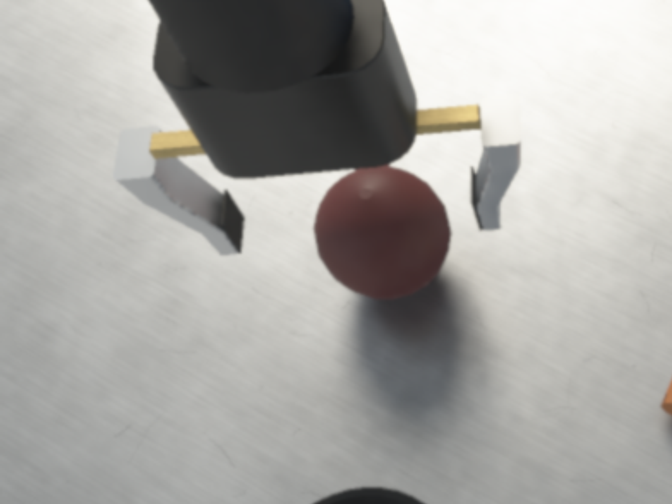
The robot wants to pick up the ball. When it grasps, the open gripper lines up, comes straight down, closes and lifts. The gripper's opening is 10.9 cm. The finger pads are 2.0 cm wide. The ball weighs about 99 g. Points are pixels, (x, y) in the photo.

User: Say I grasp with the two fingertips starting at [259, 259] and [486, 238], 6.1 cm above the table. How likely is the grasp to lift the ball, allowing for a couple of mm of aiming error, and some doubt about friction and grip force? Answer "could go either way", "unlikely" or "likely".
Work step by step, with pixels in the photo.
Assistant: Way in: clear.
The fingers overlap it by 0.2 cm from their tips.
They meet a corner or a slope.
That's too steep for friction to hold.
Answer: unlikely
